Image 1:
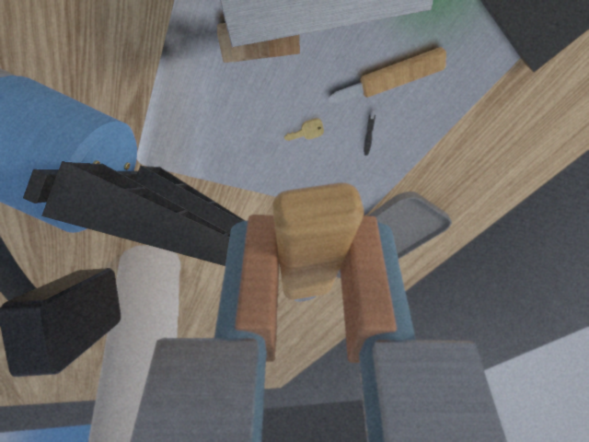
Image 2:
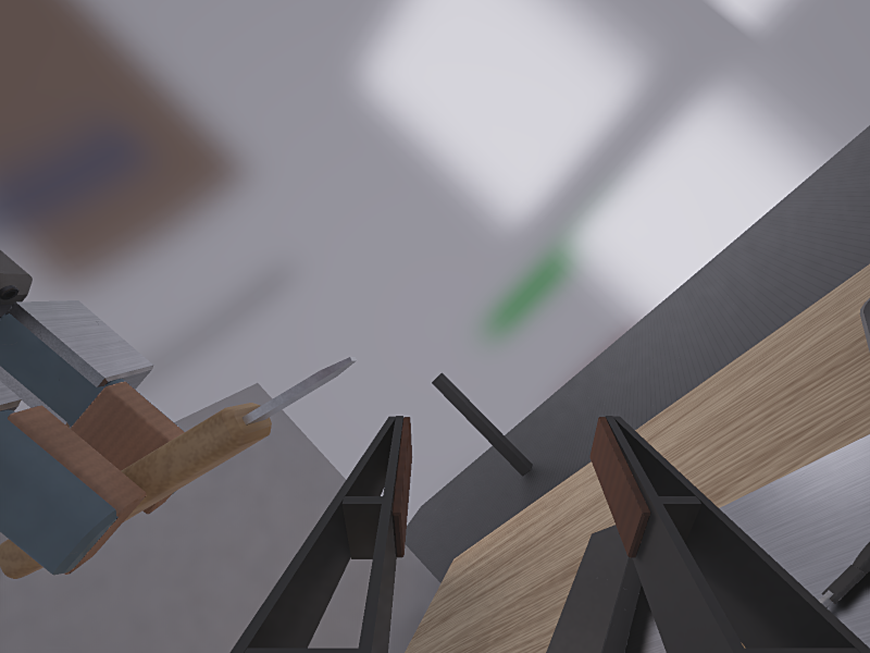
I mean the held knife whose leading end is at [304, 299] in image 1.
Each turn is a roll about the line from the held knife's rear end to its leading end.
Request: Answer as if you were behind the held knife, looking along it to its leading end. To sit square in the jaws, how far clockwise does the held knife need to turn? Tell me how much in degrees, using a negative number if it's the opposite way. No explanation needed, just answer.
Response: 10
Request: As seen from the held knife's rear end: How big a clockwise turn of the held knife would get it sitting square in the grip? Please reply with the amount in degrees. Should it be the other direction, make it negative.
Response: 10
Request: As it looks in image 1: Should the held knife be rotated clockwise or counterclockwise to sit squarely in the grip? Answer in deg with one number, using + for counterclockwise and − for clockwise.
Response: -10
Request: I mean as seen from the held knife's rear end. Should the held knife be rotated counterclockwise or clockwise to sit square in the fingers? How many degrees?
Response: 10° clockwise
